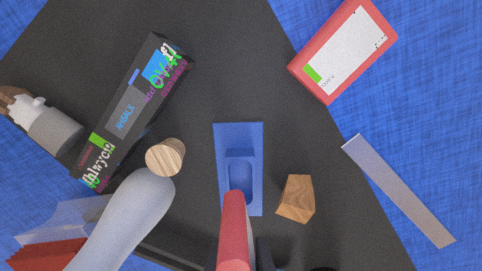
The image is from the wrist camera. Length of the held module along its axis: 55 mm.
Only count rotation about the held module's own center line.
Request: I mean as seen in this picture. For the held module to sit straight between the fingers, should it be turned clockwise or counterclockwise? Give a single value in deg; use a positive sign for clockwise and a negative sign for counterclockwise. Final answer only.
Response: 11
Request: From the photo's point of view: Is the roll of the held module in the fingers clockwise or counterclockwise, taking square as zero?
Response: counterclockwise
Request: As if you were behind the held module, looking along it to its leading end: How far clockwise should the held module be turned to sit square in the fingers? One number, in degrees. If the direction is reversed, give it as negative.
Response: 11
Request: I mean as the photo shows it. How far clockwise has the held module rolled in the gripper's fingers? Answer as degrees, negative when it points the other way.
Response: -11
